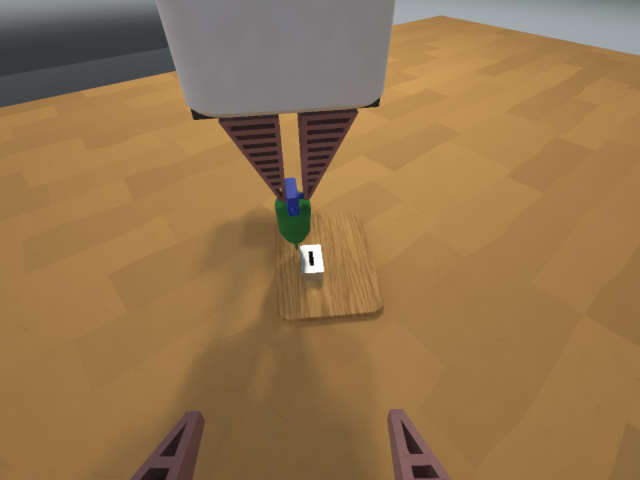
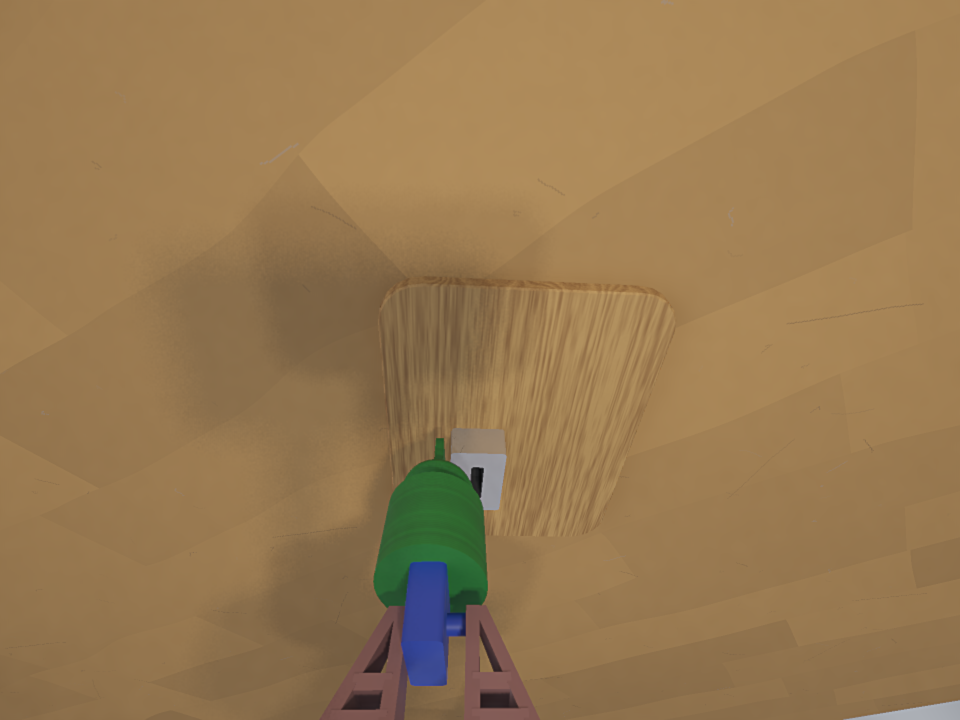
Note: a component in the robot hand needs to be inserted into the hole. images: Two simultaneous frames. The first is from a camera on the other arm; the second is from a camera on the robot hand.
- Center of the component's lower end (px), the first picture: (295, 243)
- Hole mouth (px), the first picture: (311, 258)
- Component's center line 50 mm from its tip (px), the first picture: (291, 189)
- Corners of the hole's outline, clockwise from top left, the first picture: (308, 251), (313, 250), (314, 265), (309, 266)
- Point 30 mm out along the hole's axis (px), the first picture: (310, 228)
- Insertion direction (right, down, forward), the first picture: [-0.02, 0.70, 0.71]
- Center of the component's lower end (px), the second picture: (441, 453)
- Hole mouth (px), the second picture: (476, 483)
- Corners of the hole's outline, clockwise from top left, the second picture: (471, 467), (484, 467), (481, 498), (468, 498)
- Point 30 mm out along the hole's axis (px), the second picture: (478, 582)
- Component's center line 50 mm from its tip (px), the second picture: (426, 654)
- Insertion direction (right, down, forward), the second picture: [-0.02, -0.62, 0.78]
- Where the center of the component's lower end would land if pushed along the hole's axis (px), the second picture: (441, 449)
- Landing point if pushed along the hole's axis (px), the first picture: (296, 245)

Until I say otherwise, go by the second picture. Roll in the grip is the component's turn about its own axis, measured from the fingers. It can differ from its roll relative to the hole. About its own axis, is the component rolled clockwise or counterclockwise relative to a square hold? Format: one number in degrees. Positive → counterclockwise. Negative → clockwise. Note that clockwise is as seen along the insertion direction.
-1

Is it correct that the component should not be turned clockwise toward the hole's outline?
No

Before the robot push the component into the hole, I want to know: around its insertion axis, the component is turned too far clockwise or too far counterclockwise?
Too far counterclockwise

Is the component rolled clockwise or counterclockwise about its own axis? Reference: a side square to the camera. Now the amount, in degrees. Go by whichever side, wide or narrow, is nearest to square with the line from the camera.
Counterclockwise, 5°

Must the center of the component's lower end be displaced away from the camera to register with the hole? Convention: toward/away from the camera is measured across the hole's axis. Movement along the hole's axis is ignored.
Yes

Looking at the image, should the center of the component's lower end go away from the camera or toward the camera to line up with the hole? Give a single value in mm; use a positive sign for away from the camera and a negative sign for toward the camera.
15

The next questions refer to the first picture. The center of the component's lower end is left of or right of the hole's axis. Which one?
Left
